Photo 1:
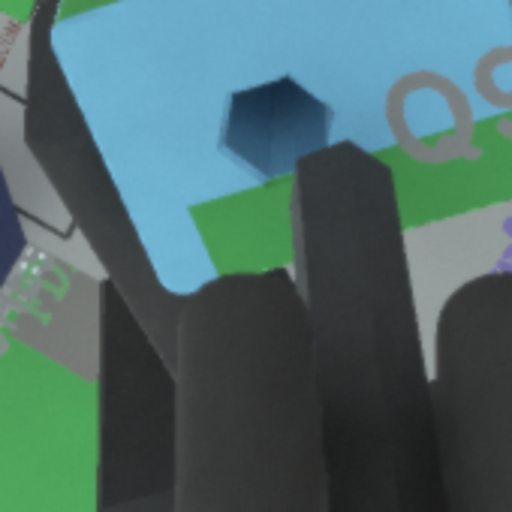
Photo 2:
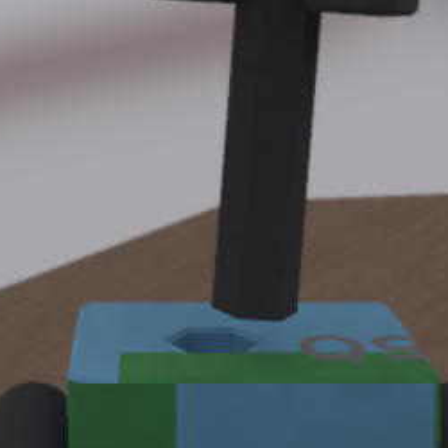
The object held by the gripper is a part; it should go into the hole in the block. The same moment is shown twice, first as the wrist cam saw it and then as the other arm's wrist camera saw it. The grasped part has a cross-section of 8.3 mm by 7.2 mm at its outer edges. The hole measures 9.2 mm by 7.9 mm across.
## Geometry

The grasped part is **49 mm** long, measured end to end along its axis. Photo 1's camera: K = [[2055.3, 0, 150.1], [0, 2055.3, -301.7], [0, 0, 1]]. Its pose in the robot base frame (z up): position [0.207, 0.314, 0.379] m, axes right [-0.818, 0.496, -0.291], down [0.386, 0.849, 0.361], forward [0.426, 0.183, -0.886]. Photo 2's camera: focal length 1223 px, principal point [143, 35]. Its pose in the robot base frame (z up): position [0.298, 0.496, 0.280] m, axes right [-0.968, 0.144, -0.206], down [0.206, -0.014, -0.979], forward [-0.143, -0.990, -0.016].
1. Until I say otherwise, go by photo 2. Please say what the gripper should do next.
Tilt the part's back end 4° to the left, pivoting on its tip. Twist it 2° clockwise, as seen from its back end. Shift the part 4.0 mm to the left and 3.5 mm away from the viewer. Then guide it straight in.
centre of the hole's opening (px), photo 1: [278, 131]
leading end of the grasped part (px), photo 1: [340, 187]
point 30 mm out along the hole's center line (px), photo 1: [262, 379]
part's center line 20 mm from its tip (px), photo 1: [360, 348]
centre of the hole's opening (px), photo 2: [213, 339]
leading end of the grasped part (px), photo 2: [254, 309]
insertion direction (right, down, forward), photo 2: [0.00, 1.00, 0.05]
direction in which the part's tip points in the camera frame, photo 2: [-0.07, 1.00, 0.05]
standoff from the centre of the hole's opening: 4.1 mm
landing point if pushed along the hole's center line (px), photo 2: [254, 351]
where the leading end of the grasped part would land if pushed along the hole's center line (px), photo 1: [340, 158]
